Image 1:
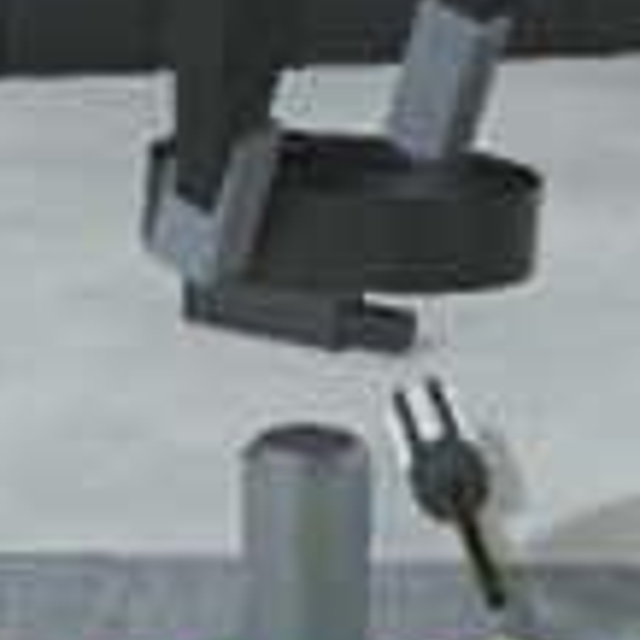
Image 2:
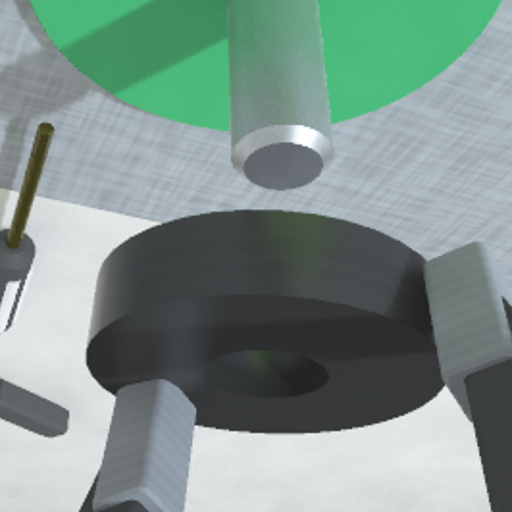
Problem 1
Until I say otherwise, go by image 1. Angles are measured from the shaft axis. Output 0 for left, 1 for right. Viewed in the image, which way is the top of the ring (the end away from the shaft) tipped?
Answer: 1

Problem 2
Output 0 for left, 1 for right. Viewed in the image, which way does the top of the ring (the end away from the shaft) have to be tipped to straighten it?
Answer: 0

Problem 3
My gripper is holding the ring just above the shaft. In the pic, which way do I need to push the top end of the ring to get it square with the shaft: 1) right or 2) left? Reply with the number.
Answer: 2

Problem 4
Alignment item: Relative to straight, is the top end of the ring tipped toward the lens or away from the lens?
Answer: The top end is tipped 4° away from the lens.

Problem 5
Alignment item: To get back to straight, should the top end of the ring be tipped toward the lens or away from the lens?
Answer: The top end should be tipped 4° toward the lens.

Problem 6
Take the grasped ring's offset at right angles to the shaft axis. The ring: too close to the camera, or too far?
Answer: Too far

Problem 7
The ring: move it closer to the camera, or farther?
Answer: Closer

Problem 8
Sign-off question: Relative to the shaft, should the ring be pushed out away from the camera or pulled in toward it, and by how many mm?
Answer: In toward the camera, 1.2 mm

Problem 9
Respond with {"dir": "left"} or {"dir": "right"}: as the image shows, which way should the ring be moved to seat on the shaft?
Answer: {"dir": "left"}

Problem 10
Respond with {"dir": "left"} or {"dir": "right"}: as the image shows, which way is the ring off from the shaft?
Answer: {"dir": "right"}
